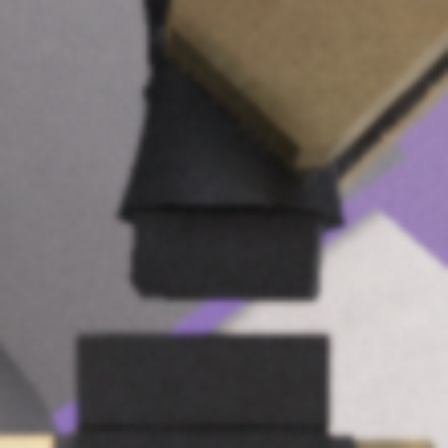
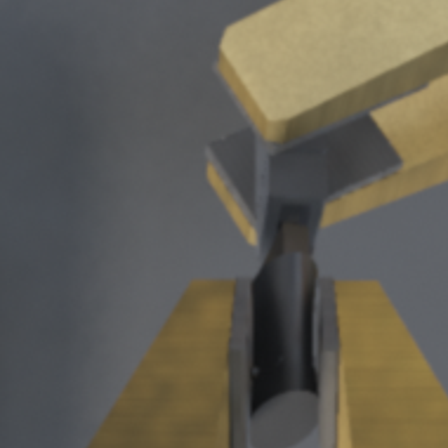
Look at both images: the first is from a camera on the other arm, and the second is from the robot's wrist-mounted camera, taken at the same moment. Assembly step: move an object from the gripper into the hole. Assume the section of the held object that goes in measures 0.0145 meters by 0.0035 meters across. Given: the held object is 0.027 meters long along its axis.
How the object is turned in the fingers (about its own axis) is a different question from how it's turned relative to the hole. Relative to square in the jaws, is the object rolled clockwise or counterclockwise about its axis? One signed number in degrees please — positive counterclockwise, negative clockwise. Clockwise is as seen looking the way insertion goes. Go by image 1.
-16
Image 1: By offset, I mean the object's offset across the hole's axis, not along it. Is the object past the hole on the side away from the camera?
Yes
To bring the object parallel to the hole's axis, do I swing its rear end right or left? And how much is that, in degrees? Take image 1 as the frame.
left, 4°
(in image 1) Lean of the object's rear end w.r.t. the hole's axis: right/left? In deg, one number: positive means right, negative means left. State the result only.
4
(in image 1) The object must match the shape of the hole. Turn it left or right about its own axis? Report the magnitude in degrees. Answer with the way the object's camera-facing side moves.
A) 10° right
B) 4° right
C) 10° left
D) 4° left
A
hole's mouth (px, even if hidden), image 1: (203, 343)
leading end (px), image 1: (224, 296)
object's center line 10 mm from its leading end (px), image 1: (233, 172)
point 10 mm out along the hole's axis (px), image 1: (203, 216)
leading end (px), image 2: (280, 251)
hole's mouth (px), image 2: (290, 232)
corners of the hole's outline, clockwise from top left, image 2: (281, 203), (312, 204), (299, 259), (270, 258)
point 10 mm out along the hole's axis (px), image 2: (292, 294)
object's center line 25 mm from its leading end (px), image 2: (283, 410)
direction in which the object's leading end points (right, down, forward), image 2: [-0.01, -0.88, 0.48]
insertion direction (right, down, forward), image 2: [-0.02, -0.91, 0.41]
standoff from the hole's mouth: 4.1 mm
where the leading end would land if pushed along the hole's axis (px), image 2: (280, 225)
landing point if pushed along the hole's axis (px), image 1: (224, 348)
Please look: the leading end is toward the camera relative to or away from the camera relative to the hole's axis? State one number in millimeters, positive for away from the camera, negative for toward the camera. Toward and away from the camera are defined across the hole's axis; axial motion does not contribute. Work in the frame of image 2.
-1.8
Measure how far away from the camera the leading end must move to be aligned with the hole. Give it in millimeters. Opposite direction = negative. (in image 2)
1.8
